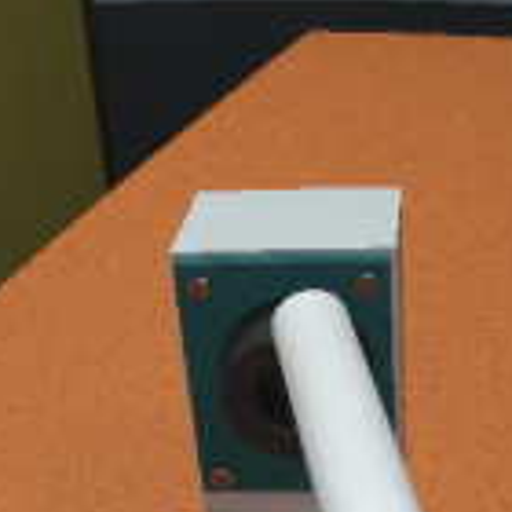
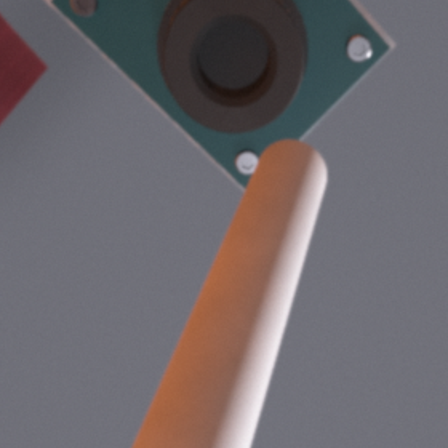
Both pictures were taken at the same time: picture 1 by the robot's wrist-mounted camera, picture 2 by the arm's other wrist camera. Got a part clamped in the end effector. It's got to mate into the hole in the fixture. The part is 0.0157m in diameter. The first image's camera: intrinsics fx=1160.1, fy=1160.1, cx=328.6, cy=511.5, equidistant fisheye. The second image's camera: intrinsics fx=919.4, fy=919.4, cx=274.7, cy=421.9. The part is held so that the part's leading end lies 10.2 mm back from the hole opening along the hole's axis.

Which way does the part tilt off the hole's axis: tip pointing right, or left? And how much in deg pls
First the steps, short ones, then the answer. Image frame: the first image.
Tip at x=310, y=324
50 mm back along its center line: x=358, y=476
If it were straight, that would be at x=281, y=468
The difference has a component of 77.4 px right
At about 6.07 px/mm, that's 77.4 / 6.07 = 12.8 mm
Its back end leans asin(12.8 / 50) = 15° that way, so its tip points left
So: 15° left
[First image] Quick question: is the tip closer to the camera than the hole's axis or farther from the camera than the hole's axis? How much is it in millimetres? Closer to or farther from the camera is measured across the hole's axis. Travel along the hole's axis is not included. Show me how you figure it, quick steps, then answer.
Tip at x=310, y=324, hole at x=291, y=400
Gap along the axis ≈ 10.2 mm
Pushed straight in, it lands at x=315, y=301
Its miss has a component of 101.5 px closer to the camera
Scale that way ≈ 4.06 px/mm
Offset = 101.5 / 4.06 = 25.0 mm
So: 25.0 mm closer
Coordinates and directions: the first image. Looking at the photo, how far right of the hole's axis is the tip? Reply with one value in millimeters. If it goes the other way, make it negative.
0.8
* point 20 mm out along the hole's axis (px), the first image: x=280, y=451
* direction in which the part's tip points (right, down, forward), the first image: [-0.17, -0.63, 0.76]
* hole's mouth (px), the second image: x=233, y=61
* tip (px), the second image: x=291, y=173
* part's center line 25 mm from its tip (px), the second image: x=273, y=225
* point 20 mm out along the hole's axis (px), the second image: x=235, y=80
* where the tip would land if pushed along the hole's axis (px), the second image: x=288, y=161
